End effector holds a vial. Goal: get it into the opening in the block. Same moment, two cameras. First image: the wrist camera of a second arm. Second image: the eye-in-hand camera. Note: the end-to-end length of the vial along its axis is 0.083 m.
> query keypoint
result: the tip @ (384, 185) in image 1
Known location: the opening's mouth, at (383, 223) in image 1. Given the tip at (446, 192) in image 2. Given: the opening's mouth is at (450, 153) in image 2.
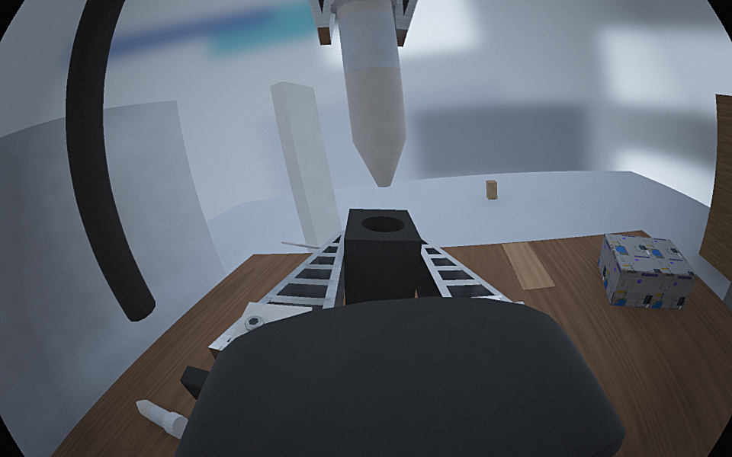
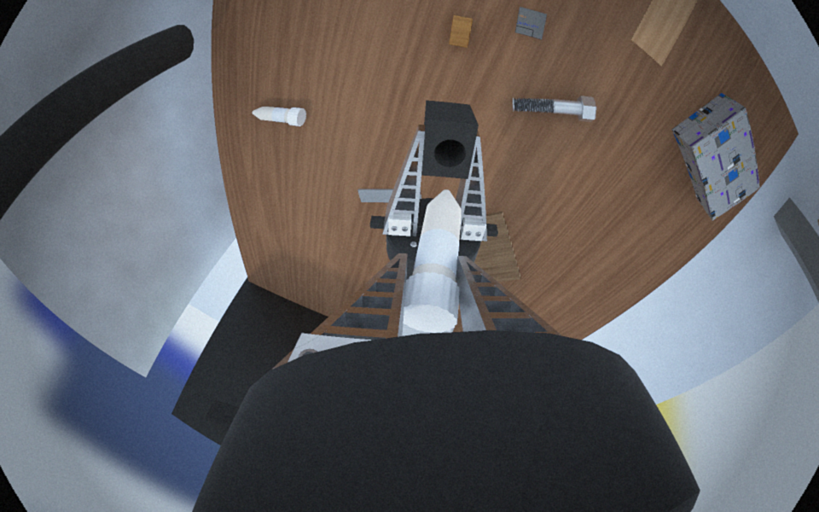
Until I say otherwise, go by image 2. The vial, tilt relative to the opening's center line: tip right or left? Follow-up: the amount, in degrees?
Right, 8°
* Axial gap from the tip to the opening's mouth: 21 mm
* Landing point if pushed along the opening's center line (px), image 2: (444, 174)
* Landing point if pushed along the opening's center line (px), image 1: (381, 237)
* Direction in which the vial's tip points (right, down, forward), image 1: [0.11, 0.91, 0.40]
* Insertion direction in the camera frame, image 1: [-0.02, 0.93, 0.37]

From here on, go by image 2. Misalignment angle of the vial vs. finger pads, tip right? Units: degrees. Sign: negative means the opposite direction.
8
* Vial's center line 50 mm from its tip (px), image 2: (437, 256)

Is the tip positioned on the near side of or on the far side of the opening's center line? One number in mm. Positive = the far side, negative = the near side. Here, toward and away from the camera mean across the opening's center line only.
15
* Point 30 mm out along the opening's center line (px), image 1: (386, 156)
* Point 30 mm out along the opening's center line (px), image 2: (453, 179)

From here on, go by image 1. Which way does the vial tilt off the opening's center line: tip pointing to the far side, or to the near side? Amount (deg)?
Far side, 2°

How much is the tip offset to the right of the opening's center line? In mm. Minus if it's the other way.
0
